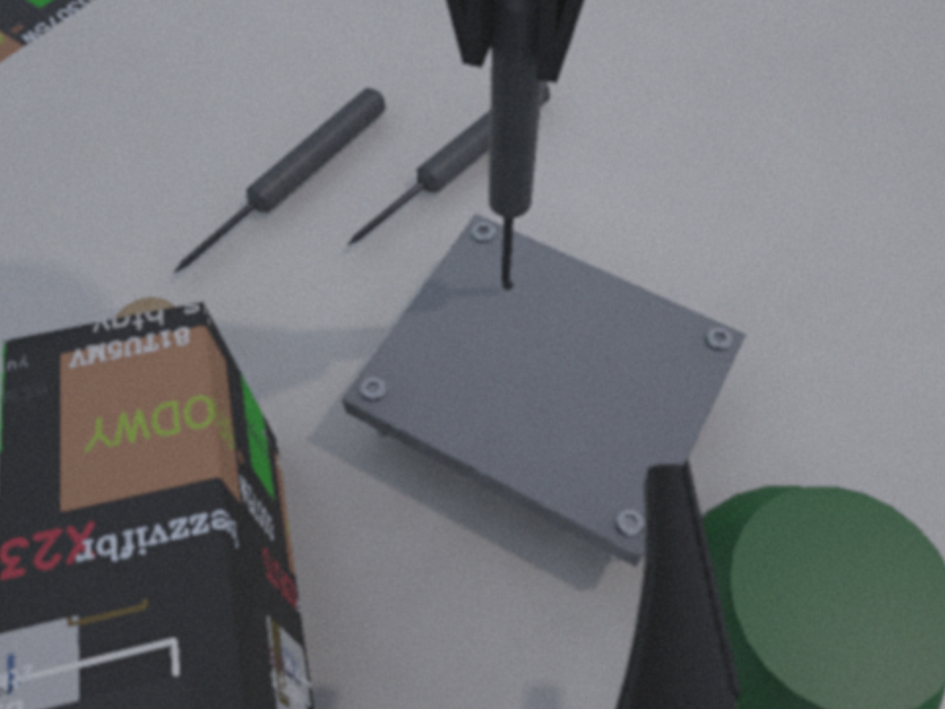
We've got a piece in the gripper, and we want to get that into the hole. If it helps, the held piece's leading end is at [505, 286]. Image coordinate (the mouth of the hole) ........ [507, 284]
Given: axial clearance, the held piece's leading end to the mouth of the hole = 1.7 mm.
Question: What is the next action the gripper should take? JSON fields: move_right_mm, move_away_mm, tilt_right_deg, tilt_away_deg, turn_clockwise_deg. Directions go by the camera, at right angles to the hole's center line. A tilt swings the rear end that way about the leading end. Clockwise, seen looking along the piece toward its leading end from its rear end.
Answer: {"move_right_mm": 0.6, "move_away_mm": 1.7, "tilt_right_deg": 0, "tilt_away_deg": 0, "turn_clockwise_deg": 0}
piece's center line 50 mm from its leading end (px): [513, 144]
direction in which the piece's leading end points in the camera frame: [-0.01, 0.49, 0.87]
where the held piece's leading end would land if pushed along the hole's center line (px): [504, 290]
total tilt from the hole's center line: 0°
